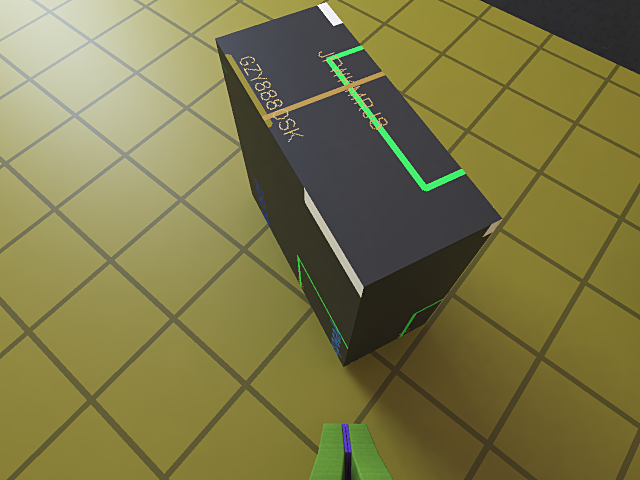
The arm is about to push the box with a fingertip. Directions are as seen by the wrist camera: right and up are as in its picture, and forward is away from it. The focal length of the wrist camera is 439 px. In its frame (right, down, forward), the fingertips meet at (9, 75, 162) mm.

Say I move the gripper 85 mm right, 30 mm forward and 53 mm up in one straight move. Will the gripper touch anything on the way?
No.

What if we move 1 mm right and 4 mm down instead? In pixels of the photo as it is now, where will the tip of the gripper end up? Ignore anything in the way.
(347, 452)

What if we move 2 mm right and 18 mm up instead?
(349, 392)

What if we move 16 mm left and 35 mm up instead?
(300, 348)
